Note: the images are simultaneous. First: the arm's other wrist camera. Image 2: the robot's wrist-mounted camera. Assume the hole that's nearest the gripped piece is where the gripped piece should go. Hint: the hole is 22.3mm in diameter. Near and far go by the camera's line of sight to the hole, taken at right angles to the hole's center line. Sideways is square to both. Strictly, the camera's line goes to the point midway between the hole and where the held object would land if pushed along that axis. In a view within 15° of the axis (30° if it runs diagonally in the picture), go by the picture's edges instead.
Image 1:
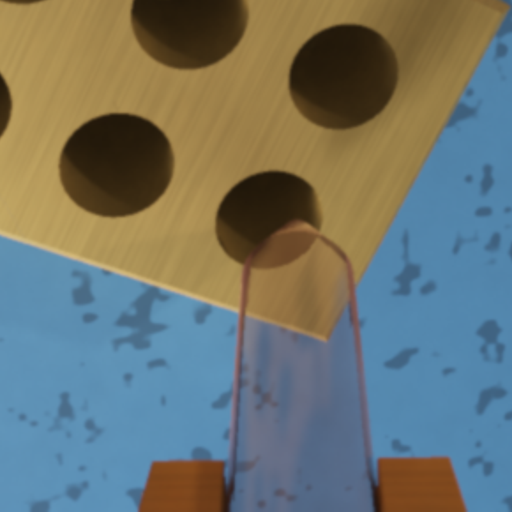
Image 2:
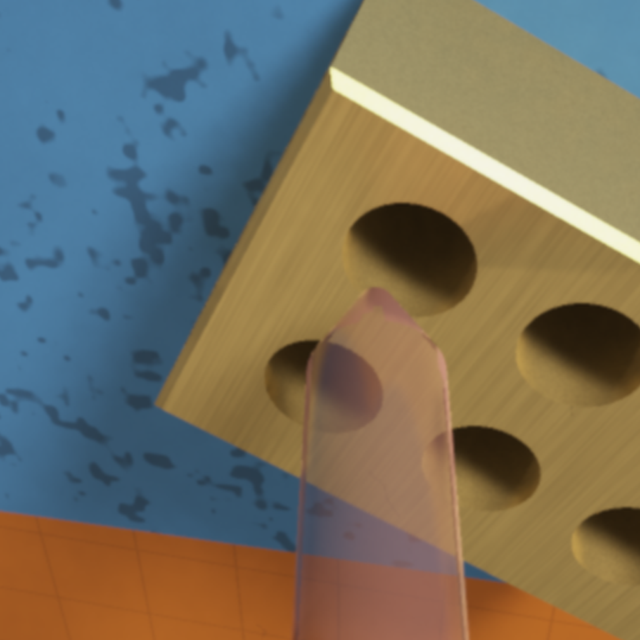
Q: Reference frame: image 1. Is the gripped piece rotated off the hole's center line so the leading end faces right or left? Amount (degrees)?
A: right, 10.9°
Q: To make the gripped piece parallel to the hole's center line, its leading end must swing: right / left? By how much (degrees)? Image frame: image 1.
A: left, 10.9°
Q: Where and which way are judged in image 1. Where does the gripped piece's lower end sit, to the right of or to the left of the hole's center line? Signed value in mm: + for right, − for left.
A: 4.2
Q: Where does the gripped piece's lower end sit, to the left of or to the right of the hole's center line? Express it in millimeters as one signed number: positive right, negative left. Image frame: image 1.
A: 4.2
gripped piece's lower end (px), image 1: [296, 231]
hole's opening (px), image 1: [269, 220]
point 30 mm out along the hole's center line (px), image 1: [300, 299]
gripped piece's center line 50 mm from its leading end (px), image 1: [299, 389]
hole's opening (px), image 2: [409, 262]
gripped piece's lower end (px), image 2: [375, 300]
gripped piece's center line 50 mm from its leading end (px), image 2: [378, 538]
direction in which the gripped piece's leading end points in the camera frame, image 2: [0.01, -0.68, 0.74]
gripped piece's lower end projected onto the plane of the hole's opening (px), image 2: [385, 268]
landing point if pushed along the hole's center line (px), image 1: [287, 210]
